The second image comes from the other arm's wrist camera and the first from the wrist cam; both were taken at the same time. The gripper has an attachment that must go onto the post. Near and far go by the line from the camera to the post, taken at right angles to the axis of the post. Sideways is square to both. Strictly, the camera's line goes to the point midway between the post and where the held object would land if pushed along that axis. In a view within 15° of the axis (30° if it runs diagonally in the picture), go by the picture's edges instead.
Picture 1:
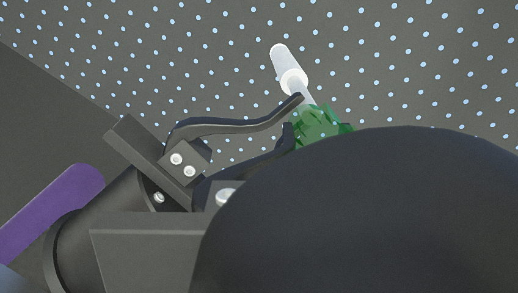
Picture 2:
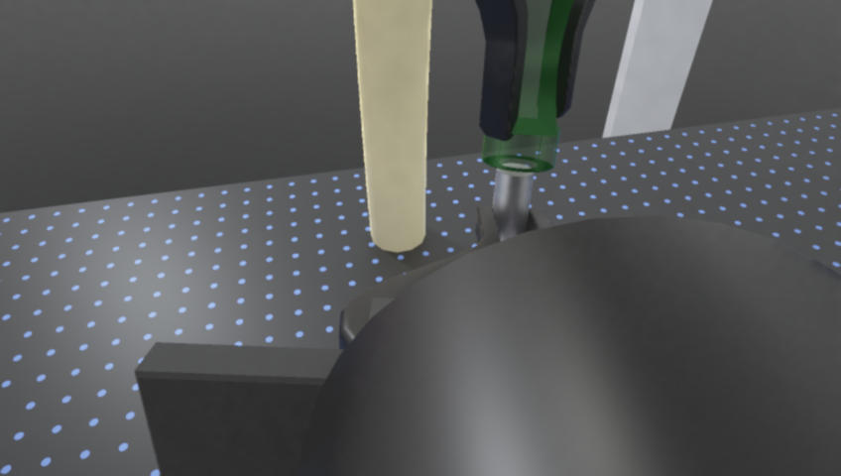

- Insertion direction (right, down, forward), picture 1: [-0.03, -0.42, 0.91]
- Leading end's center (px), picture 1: (306, 122)
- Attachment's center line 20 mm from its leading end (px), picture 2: (530, 66)
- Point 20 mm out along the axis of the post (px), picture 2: (526, 78)
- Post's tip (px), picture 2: (515, 169)
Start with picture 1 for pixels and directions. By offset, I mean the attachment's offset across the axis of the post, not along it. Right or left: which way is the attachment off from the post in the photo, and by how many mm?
Left, 3 mm
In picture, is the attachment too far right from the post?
No
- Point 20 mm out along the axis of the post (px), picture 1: (321, 134)
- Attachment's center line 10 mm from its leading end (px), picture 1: (313, 130)
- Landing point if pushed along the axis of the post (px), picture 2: (516, 174)
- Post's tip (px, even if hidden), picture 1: (311, 116)
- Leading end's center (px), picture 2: (517, 163)
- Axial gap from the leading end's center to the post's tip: 3 mm
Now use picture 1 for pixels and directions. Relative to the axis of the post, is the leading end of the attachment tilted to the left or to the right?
Left
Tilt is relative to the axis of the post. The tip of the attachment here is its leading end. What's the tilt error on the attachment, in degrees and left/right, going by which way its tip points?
6° left
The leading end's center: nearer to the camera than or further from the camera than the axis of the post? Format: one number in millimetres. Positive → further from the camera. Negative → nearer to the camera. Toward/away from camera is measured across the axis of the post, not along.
0
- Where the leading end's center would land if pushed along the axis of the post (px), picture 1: (305, 120)
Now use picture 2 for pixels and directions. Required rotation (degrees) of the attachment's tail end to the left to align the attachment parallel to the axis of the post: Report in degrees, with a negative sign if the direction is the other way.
0
